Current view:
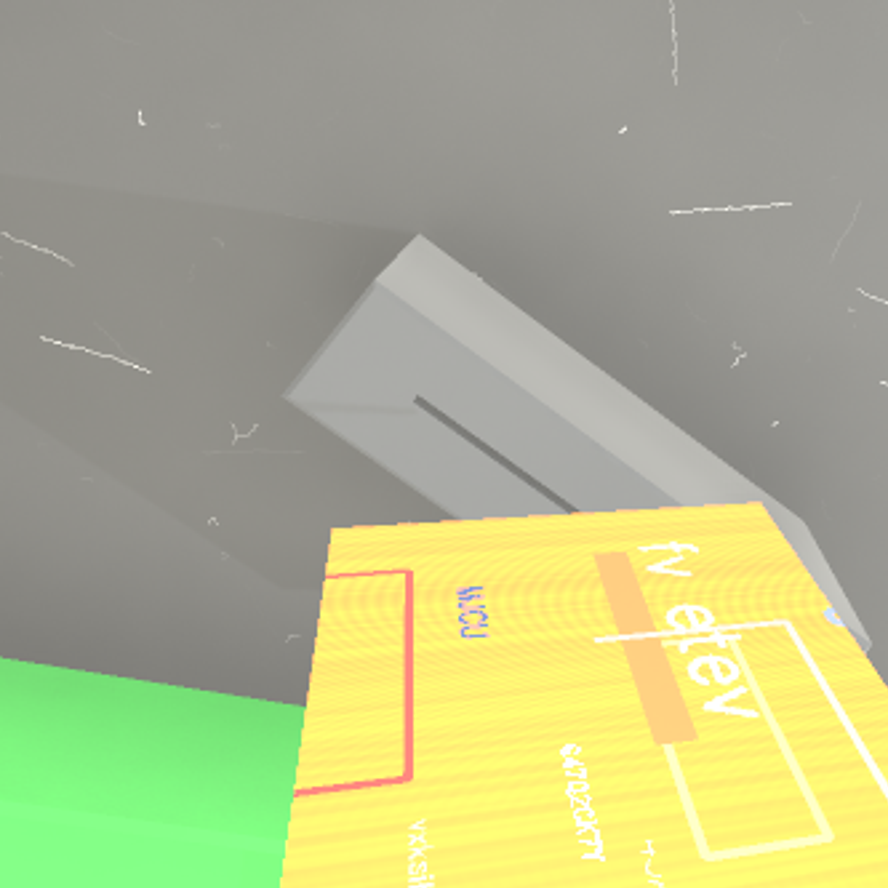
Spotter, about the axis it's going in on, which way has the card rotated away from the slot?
Counterclockwise

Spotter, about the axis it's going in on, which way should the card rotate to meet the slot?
Clockwise

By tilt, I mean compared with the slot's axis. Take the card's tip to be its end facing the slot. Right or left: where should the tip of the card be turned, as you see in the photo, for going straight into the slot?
right

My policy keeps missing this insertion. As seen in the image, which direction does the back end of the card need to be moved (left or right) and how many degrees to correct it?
Left, 8 degrees

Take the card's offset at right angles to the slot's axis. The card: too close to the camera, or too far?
Too close

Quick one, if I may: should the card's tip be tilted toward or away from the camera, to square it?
Away

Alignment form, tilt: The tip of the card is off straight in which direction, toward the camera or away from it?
The tip is off straight by 5° toward the camera.

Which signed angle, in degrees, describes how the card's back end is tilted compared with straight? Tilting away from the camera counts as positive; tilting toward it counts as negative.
+5°
